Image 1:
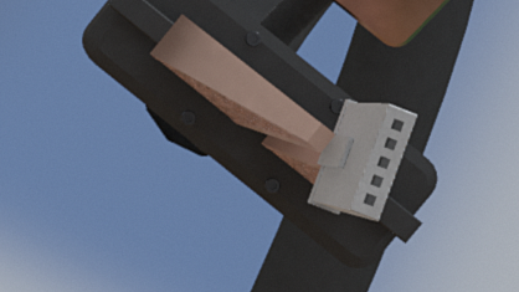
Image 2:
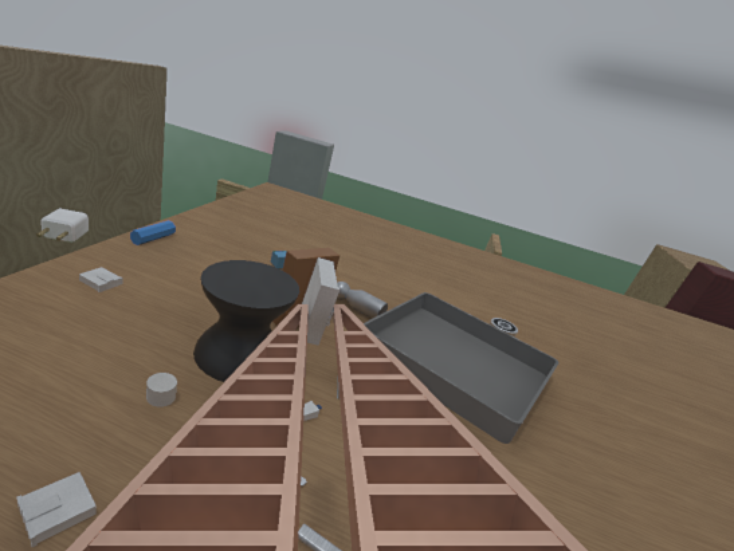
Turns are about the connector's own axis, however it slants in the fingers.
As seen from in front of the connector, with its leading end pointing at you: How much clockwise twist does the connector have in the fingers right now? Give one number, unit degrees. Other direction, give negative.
-18
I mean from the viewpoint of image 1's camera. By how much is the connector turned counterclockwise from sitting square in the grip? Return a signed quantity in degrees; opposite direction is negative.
+18
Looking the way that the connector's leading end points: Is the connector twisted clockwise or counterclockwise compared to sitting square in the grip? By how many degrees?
Clockwise, 18°
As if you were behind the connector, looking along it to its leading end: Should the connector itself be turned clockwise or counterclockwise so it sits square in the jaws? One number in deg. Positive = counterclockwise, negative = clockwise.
+18
